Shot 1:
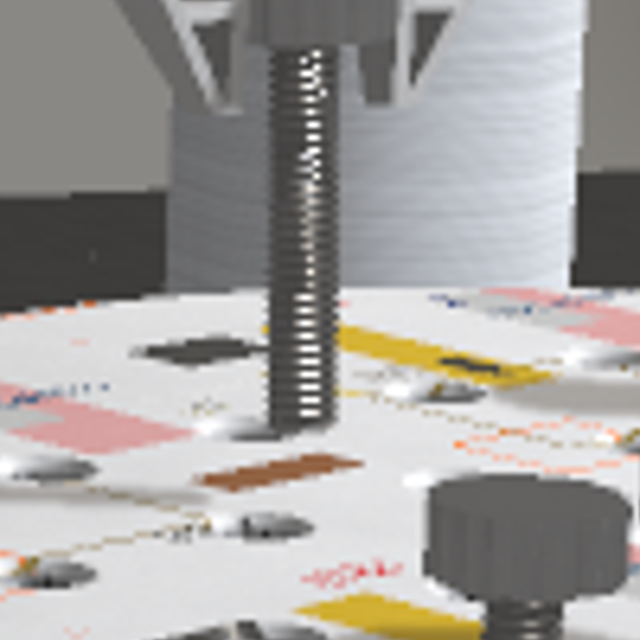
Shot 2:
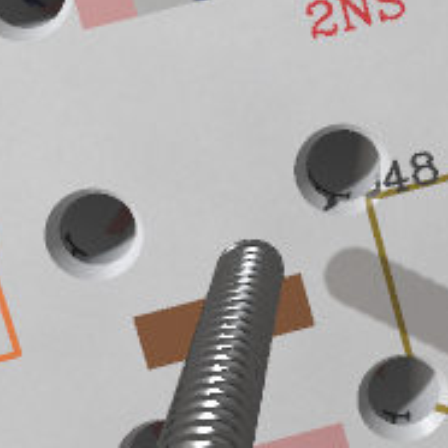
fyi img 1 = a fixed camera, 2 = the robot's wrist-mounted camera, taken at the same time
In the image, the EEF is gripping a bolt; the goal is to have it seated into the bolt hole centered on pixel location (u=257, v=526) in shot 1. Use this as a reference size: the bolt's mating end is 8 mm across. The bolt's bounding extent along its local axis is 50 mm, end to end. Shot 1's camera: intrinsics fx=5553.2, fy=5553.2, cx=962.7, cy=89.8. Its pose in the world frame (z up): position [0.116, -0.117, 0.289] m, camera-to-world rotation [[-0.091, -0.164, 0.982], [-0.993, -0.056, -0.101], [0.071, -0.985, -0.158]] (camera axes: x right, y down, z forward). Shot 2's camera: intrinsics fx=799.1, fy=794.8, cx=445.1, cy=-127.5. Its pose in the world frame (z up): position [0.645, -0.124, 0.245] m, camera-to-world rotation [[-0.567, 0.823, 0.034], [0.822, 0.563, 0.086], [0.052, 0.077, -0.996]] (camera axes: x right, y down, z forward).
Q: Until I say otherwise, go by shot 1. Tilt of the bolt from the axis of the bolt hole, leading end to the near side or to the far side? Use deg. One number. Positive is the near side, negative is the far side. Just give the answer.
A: 0
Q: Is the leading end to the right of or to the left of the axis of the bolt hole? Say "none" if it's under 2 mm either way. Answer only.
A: Right
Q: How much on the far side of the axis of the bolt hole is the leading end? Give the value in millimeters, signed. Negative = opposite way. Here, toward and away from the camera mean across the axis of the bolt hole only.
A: +12.1
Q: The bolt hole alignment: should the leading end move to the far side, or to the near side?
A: Near side
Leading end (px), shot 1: [301, 425]
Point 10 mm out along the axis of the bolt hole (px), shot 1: [262, 433]
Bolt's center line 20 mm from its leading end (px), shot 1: [302, 241]
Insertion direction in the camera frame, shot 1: [-0.07, 0.98, 0.16]
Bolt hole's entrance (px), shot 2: [342, 170]
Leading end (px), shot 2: [250, 269]
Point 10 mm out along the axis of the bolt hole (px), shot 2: [335, 209]
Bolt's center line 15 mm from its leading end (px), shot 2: [227, 359]
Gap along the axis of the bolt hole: 8.3 mm
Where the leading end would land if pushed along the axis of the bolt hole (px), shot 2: [263, 231]
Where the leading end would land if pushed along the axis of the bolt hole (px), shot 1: [297, 500]
